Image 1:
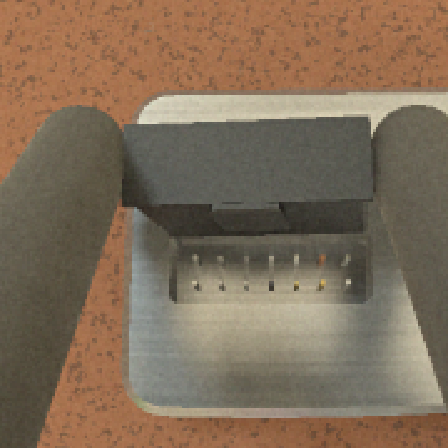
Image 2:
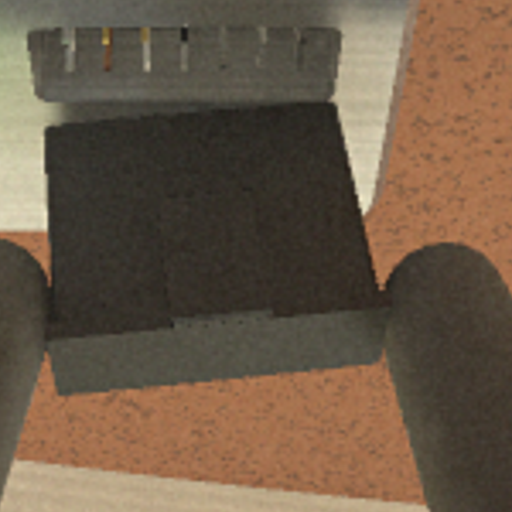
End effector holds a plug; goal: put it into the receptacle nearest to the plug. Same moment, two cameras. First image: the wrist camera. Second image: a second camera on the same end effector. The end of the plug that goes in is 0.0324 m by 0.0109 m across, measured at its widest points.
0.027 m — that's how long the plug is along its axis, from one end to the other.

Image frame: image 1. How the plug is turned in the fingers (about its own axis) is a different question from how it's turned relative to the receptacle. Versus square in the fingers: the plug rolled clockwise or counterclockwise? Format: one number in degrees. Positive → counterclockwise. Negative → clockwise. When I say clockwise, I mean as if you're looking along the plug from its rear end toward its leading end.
0

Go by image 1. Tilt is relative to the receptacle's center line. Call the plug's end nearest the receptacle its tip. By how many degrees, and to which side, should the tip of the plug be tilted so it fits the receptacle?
6° to the left

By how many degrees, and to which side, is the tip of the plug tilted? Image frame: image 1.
6° to the right

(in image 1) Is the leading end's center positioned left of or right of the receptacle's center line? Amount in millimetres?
left, 0.5 mm

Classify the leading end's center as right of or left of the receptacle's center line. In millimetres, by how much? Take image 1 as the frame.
left, 0.5 mm

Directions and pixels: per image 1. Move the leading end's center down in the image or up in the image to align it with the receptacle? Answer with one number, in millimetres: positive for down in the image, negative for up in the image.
10.7

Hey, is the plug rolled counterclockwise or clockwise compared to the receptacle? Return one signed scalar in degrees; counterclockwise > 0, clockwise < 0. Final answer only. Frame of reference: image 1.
0

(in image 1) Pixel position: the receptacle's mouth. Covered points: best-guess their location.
(271, 269)

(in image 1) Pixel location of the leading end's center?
(267, 203)

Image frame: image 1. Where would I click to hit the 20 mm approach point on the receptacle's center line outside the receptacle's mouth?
(271, 251)

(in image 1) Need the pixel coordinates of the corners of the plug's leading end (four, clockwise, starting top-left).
(170, 173), (365, 167), (367, 232), (169, 237)

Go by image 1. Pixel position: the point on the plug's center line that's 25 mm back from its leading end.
(247, 165)

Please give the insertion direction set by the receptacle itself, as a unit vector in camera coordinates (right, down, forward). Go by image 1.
[0.05, 0.36, 0.93]

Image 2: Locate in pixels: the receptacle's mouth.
(184, 64)

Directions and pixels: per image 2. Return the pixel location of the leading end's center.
(191, 141)

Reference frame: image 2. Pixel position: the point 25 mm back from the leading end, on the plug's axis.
(217, 332)

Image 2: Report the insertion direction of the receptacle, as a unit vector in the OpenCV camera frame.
[-0.02, -0.85, 0.53]

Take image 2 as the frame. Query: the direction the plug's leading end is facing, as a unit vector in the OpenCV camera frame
[-0.13, -0.84, 0.52]

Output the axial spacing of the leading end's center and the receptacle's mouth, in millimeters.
1.9 mm

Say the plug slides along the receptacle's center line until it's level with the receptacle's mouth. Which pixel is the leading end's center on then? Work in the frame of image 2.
(191, 129)

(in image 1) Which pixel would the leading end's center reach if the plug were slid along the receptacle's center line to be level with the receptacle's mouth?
(267, 205)
